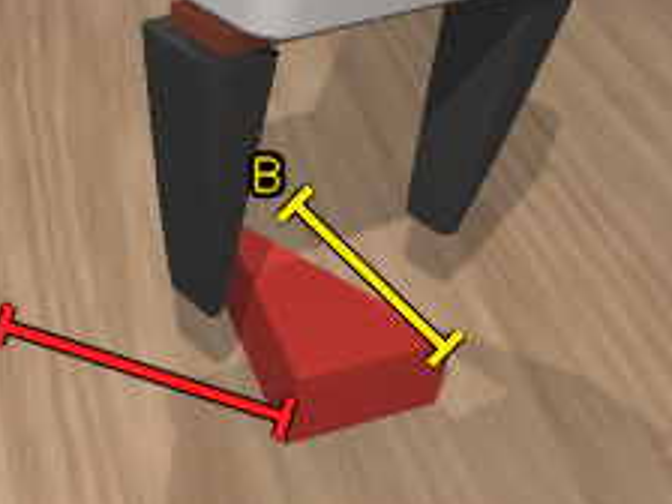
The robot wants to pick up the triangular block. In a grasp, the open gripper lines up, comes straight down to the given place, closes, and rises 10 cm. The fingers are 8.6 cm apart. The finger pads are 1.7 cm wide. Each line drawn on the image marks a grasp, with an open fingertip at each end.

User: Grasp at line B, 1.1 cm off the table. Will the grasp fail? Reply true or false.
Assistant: true
